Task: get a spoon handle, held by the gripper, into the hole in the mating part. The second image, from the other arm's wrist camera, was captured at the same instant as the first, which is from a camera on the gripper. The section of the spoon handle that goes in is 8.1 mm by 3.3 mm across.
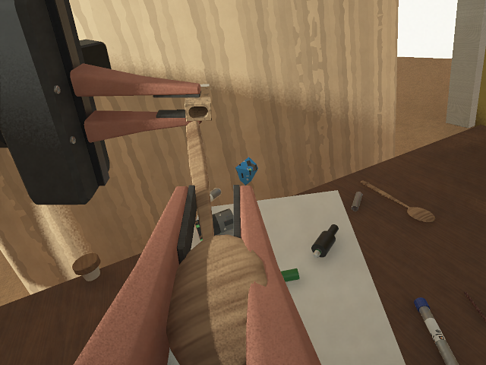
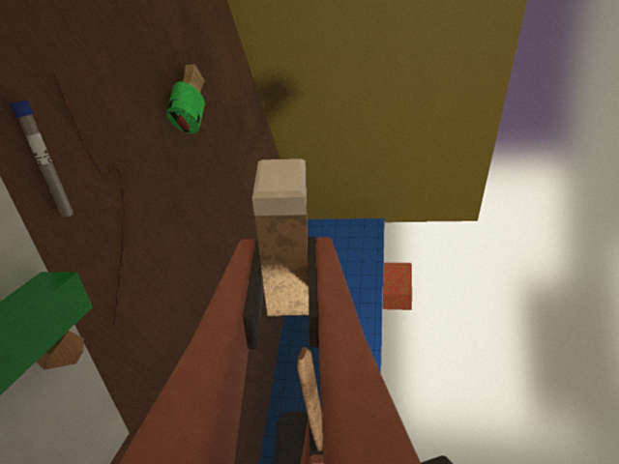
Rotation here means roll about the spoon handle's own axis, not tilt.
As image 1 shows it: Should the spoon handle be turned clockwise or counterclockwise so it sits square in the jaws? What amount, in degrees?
clockwise, 22°

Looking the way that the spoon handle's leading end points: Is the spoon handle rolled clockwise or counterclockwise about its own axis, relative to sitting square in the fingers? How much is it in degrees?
counterclockwise, 22°
